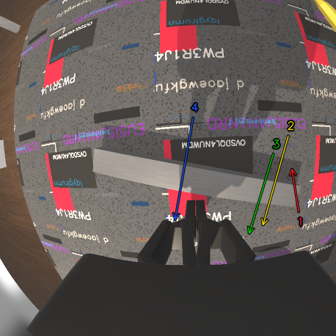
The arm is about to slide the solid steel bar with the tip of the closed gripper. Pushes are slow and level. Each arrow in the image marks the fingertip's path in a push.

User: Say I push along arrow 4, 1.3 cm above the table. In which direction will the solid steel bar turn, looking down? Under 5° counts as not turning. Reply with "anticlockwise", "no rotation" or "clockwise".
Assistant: anticlockwise
